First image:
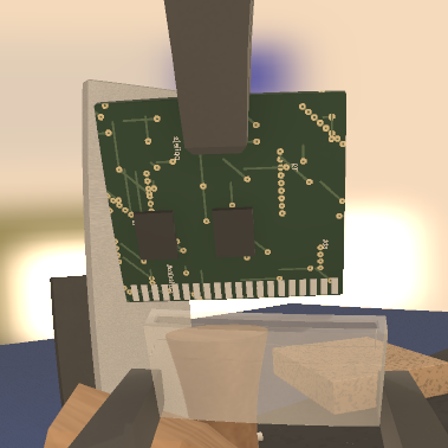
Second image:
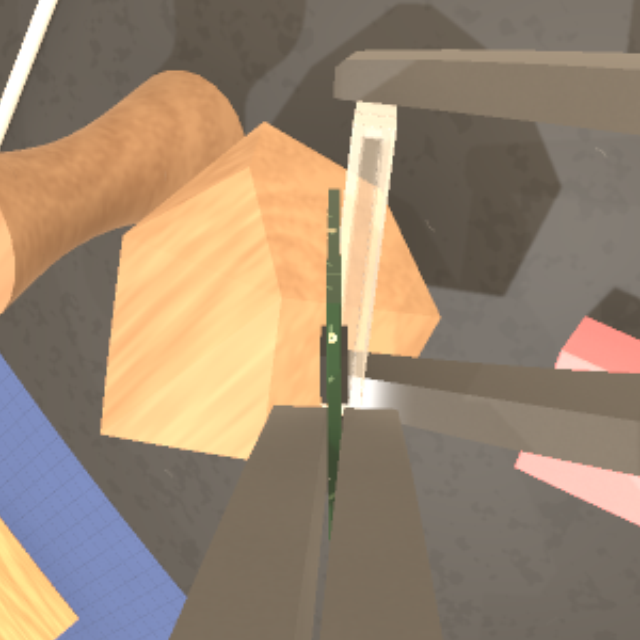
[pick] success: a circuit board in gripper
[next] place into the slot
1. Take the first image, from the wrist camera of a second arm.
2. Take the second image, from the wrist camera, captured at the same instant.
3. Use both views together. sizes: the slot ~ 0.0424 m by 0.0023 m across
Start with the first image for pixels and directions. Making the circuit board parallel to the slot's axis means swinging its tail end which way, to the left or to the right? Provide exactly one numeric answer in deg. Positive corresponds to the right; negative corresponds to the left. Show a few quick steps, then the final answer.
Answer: Leading end at x=233, y=297
20 mm back along its center line: x=225, y=202
If it were straight, that would be at x=227, y=199
The difference has a component of 1.9 px to the left
At about 5.69 px/mm, that's 1.9 / 5.69 = 0.3 mm
Its tail end leans asin(0.3 / 20) = 1° that way, so its leading end points to the right
Final answer: 1
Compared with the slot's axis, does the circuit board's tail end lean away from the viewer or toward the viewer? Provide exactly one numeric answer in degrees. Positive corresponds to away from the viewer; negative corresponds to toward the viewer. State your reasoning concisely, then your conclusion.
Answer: If it were straight, the circuit board would be seen about 59° from end-on
It's seen about 56° from end-on
Its tail end leans 59 - 56 = 3° toward the viewer, so its leading end points away from the viewer
Final answer: -3
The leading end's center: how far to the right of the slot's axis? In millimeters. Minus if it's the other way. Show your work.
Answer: Leading end at x=233, y=297, slot at x=264, y=322
Gap along the axis ≈ 3.8 mm
Pushed straight in, it lands at x=234, y=314
Its miss has a component of 29.2 px to the left
Scale that way ≈ 5.22 px/mm
Offset = 29.2 / 5.22 = 5.6 mm
Final answer: -5.6
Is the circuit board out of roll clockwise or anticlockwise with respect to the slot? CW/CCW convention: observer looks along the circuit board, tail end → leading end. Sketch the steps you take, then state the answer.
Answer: Across its leading end, its midline runs from x=128, y=300 to x=341, y=292
Matched to the slot, that would run from x=131, y=294 to x=342, y=299
So it's rolled about 6° anticlockwise
Final answer: anticlockwise
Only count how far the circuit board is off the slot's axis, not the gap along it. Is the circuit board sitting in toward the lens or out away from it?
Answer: out
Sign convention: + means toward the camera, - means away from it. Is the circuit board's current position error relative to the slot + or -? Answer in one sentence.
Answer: The error is -.
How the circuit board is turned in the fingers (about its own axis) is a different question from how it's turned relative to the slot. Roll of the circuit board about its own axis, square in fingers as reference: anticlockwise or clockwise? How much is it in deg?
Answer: 0°
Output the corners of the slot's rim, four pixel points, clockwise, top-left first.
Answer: x=158, y=314, x=376, y=320, x=377, y=327, x=155, y=320
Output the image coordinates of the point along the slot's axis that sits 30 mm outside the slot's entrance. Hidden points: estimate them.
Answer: x=258, y=170
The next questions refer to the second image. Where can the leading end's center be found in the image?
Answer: x=334, y=325
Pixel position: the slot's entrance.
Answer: x=355, y=279
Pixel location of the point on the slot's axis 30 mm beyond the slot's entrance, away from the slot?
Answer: x=346, y=371
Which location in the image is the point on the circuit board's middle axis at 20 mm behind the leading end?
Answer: x=334, y=391
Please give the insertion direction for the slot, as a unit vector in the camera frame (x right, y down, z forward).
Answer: [-0.03, -0.26, 0.97]
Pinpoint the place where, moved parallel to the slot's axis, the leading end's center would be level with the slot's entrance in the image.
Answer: x=335, y=314
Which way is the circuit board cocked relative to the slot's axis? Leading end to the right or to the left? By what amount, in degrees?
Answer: 3° left
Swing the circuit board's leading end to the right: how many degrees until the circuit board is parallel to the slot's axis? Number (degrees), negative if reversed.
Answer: 3
